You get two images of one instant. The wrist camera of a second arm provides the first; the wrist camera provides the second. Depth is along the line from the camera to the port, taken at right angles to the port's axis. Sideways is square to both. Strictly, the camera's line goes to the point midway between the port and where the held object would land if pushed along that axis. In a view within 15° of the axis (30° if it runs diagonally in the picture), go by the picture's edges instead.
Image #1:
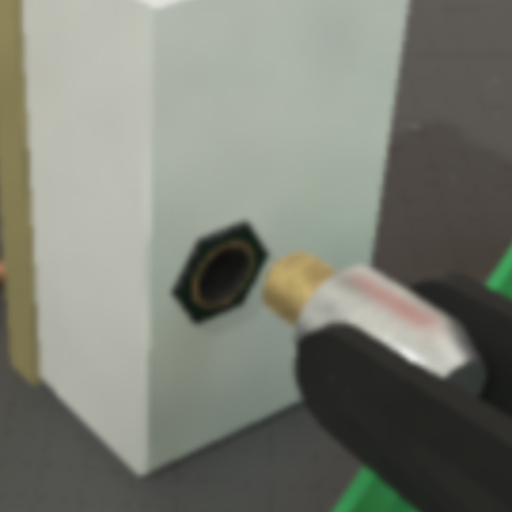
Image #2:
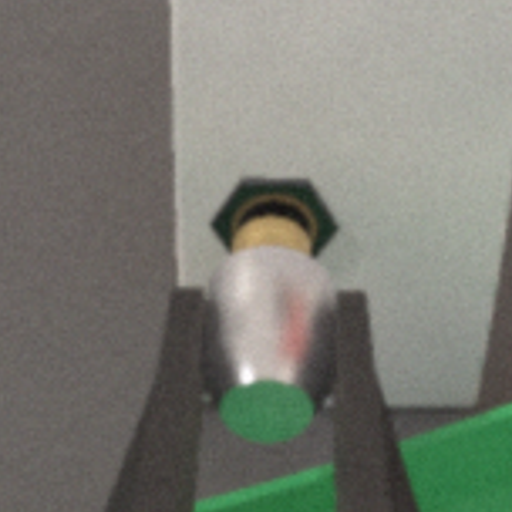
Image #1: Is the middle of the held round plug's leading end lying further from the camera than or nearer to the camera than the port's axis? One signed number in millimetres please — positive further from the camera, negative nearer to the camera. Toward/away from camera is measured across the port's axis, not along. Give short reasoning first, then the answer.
Image #1: leading end at (282, 276), port at (223, 275)
Image #2: leading end at (272, 241), port at (274, 228)
Let g be the gap along the axis, d the offset away from image #1's camera, and s the offset downward in image #1
s ≈ -6.1 mm
In image #1 it looks 8.5 mm out along the axis: 0.79 g + 0.61 d + 0.01 s = 8.5
In image #2 it looks -0.3 mm across the axis (right is positive): 0.7 d - 0.72 s = -0.3
Solving: g = 16.0 mm, d = -6.7 mm
So: -6.7
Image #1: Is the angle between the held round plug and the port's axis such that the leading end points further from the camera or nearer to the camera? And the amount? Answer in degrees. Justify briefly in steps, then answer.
If it were straight, the held round plug would be seen about 54° from end-on
It's seen about 54° from end-on
Its back end leans 54 - 54 = 0°
So: 0 degrees
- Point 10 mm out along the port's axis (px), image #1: (257, 299)
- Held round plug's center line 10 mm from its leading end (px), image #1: (321, 303)
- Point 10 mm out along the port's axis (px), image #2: (273, 262)
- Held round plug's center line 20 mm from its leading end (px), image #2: (269, 321)
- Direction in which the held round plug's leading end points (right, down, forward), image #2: [0.00, -0.41, 0.91]
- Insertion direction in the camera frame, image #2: [0.00, -0.41, 0.91]
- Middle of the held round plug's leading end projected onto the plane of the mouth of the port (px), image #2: (274, 187)
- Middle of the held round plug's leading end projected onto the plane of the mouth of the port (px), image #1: (224, 237)
